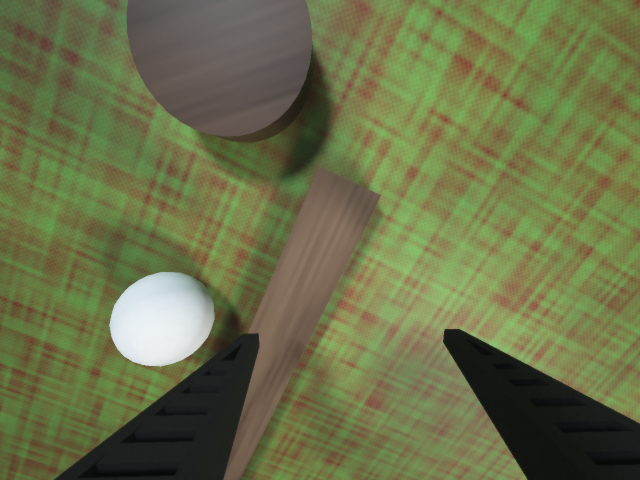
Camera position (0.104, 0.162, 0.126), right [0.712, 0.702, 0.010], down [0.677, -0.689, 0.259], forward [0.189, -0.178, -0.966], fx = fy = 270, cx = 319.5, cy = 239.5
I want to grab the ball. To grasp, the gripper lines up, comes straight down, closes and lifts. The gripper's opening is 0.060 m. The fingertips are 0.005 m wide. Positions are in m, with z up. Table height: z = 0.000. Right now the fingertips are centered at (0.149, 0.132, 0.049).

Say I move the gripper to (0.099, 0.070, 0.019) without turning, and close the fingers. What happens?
It's held firmly, and lifts cleanly.

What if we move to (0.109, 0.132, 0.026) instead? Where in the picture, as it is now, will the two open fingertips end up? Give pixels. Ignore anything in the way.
(192, 239) and (351, 235)

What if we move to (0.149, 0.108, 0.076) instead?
(172, 467) and (418, 461)

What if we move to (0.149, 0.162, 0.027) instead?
(324, 254) and (480, 250)

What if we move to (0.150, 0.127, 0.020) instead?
(268, 307) and (406, 304)

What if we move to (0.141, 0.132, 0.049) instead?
(241, 325) and (429, 321)

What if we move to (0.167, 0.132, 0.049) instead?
(299, 372) and (476, 368)

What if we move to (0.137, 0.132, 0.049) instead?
(231, 317) and (421, 313)
